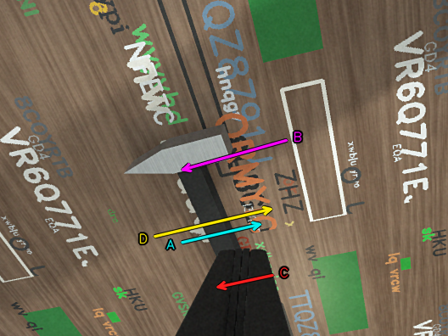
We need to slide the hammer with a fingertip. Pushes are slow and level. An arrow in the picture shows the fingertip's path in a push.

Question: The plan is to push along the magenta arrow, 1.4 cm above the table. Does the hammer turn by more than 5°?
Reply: No.
